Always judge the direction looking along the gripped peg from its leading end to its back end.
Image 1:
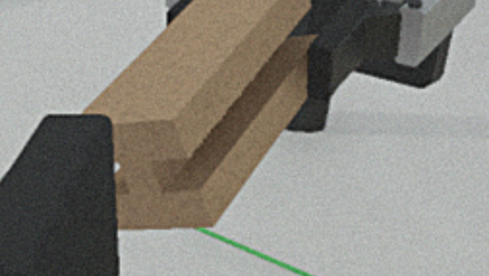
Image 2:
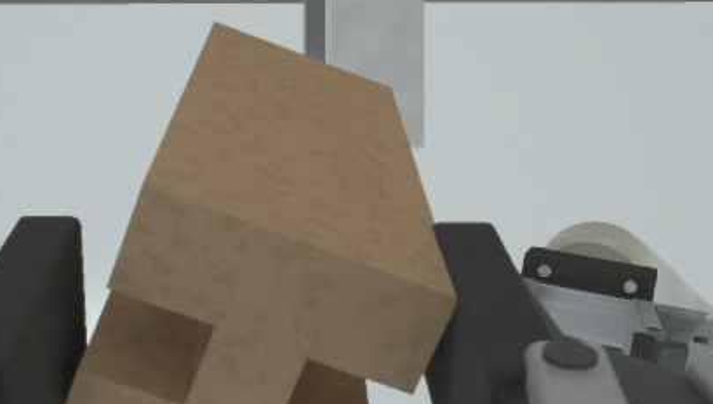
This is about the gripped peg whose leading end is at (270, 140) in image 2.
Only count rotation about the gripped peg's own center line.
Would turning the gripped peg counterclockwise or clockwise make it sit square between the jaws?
clockwise
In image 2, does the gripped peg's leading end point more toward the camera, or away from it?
away
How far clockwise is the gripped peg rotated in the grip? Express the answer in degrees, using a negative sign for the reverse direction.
-20
